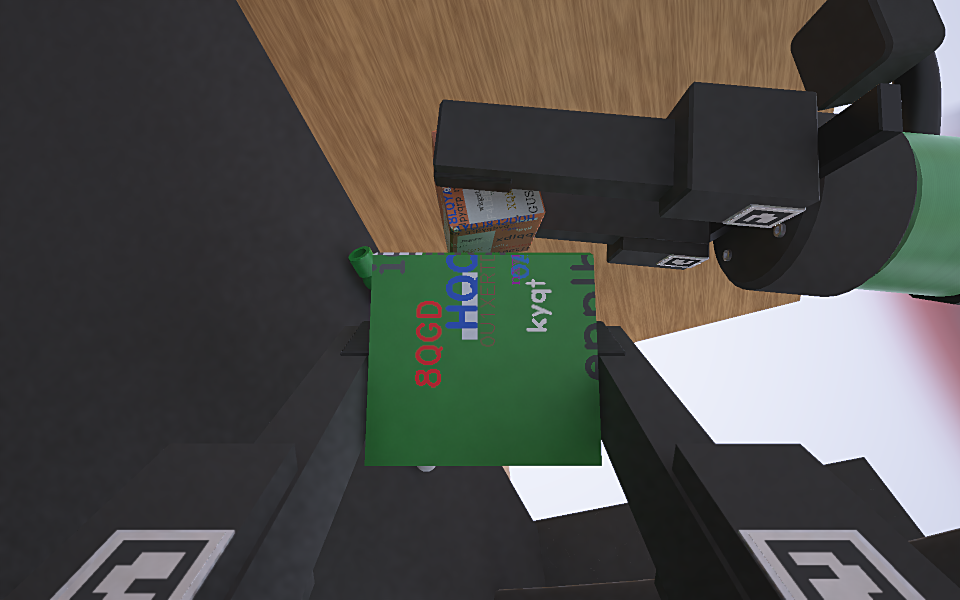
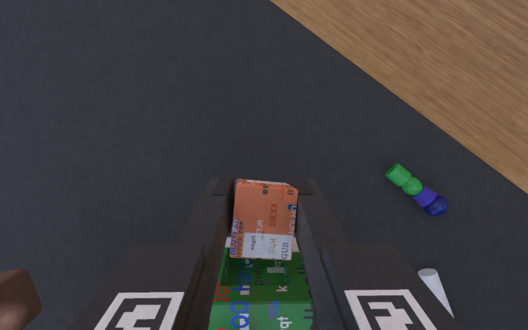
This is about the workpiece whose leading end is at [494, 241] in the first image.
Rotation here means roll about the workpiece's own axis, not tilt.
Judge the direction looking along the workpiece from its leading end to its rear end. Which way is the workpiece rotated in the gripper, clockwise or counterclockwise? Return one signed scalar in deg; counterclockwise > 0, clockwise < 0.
-5
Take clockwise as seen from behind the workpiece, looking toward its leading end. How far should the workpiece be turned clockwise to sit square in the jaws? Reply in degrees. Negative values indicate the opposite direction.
5
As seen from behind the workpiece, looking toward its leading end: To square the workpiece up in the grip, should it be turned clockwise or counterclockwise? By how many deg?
Clockwise, 5°
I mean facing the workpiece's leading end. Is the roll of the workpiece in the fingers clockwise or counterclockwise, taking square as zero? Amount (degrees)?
Clockwise, 5°
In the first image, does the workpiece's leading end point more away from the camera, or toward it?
Toward
